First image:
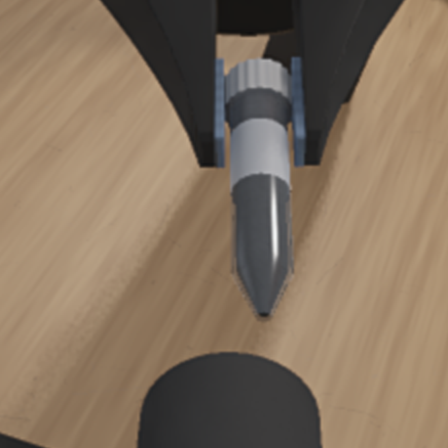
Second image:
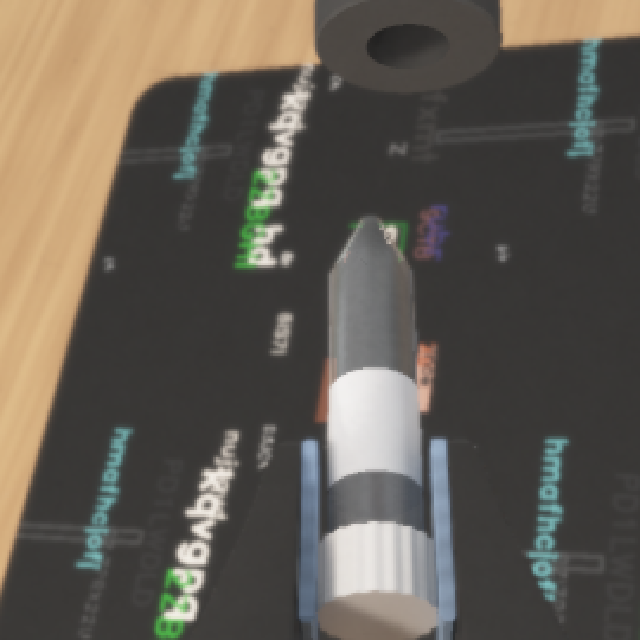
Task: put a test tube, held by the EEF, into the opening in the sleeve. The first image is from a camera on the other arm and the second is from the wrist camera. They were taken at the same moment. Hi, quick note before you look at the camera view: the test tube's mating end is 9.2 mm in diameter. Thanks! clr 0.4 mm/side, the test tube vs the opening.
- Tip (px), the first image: (263, 317)
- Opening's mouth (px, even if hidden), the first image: (229, 420)
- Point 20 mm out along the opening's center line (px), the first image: (231, 326)
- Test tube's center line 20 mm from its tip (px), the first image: (261, 212)
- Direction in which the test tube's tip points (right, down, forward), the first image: [-0.01, 0.82, -0.58]
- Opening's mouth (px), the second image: (407, 47)
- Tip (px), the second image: (370, 222)
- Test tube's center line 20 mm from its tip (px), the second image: (373, 363)
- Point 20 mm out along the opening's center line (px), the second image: (409, 195)
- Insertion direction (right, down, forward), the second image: [0.01, -0.92, 0.39]
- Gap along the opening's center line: 23.0 mm
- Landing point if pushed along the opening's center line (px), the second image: (370, 50)
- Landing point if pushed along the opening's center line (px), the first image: (265, 424)
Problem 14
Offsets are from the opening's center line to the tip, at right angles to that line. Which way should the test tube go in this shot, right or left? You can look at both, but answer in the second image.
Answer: It should go right.
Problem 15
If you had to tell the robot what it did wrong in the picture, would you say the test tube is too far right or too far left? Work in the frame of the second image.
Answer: I'd say it's too far left.
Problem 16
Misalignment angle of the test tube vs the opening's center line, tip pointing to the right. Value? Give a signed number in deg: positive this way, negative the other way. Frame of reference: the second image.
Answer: -1.0
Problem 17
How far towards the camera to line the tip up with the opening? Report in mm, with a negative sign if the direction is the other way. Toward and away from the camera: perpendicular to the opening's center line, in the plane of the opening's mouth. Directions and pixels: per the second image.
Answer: 0.6
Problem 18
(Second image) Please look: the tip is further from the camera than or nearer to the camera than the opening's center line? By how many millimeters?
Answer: Further, 0.6 mm
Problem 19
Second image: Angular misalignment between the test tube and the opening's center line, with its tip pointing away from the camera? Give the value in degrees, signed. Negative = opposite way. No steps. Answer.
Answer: 16.7
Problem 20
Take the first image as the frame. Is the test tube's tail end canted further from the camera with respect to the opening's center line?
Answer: No
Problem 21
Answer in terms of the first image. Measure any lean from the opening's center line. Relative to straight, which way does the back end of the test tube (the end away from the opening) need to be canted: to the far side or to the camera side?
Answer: Far side
